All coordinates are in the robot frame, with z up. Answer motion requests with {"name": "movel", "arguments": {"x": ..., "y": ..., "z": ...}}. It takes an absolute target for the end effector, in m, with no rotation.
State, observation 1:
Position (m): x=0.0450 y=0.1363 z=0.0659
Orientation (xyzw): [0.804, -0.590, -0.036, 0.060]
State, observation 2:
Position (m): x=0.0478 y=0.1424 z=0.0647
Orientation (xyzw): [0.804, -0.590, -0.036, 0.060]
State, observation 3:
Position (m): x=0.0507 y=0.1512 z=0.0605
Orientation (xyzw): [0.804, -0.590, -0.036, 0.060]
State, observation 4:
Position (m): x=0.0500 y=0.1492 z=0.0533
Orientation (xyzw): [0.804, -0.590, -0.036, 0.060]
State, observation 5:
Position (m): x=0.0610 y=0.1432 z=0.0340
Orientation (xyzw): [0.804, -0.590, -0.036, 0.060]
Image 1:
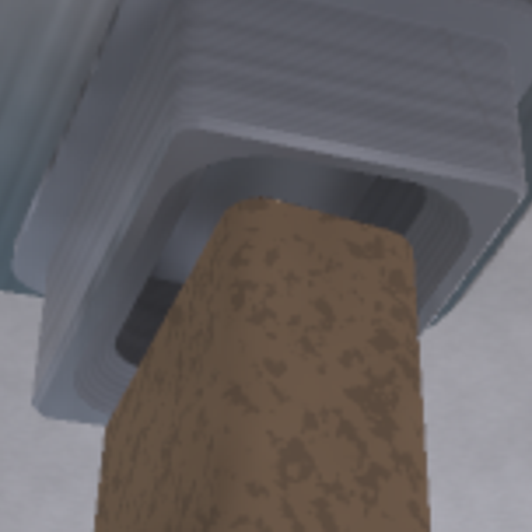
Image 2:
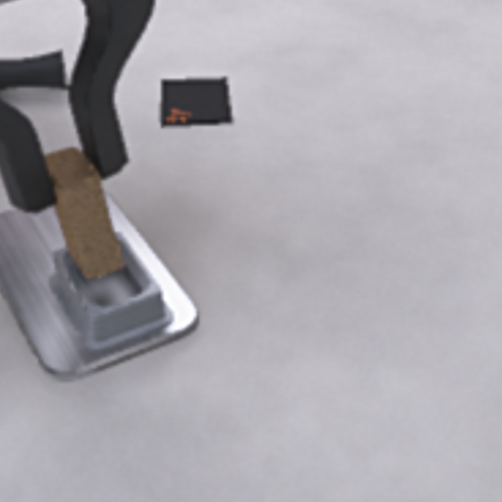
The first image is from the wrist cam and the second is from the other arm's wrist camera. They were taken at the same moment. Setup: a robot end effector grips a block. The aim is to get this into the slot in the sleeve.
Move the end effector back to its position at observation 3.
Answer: {"name": "movel", "arguments": {"x": 0.0507, "y": 0.1512, "z": 0.0605}}
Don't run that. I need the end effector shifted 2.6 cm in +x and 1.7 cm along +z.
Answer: {"name": "movel", "arguments": {"x": 0.0870, "y": 0.1432, "z": 0.0510}}
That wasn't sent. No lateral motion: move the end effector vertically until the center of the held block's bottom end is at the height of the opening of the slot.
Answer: {"name": "movel", "arguments": {"x": 0.0610, "y": 0.1432, "z": 0.0311}}
